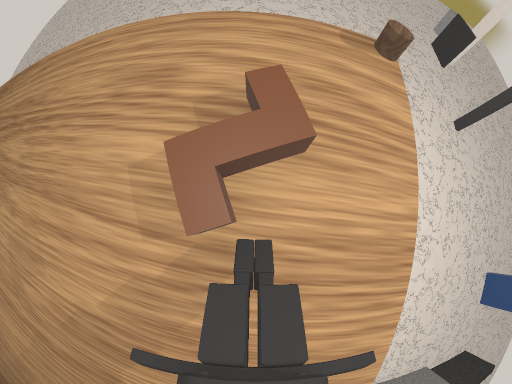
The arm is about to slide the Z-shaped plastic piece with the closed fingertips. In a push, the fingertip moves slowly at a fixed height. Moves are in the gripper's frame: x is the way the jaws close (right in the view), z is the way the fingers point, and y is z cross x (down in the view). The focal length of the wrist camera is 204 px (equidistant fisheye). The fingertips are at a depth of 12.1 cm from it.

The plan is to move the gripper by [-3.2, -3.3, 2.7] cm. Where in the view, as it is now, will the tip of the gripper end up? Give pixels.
[205, 180]

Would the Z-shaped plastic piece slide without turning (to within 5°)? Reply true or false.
false

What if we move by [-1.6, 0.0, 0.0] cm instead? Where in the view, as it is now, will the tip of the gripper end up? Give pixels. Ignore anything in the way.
[228, 249]

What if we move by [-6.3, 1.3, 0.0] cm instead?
[164, 257]

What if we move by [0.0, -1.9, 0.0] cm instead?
[254, 227]
